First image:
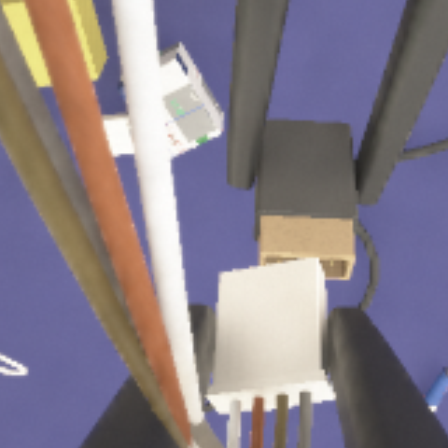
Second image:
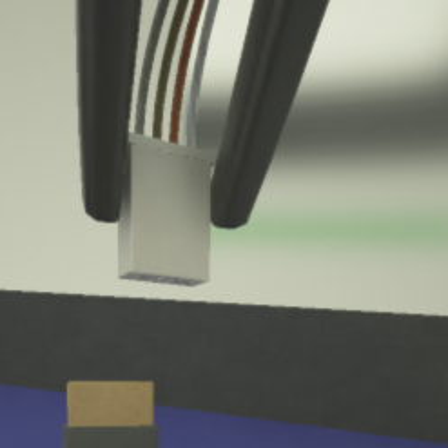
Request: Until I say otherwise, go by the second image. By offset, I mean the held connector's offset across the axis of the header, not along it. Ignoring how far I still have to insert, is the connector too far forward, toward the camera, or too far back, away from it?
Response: It's too far forward.
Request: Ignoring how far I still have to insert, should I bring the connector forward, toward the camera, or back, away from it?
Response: I should bring it back.
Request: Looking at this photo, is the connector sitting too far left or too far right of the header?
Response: It's sitting too far right.
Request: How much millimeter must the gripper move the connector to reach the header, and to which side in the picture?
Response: 13.3 mm to the left
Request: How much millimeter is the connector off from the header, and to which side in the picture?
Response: 13.3 mm to the right
